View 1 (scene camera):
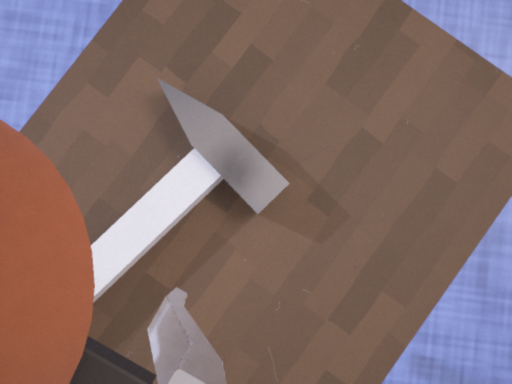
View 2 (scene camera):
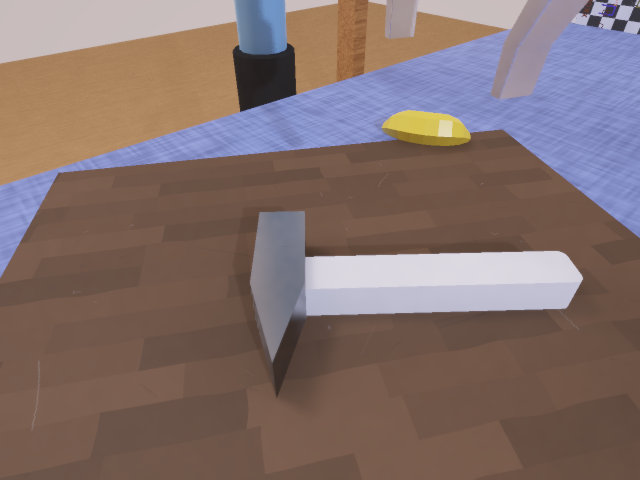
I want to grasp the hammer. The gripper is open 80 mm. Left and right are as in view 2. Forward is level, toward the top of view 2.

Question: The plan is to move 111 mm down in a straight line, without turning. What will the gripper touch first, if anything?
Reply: Nothing
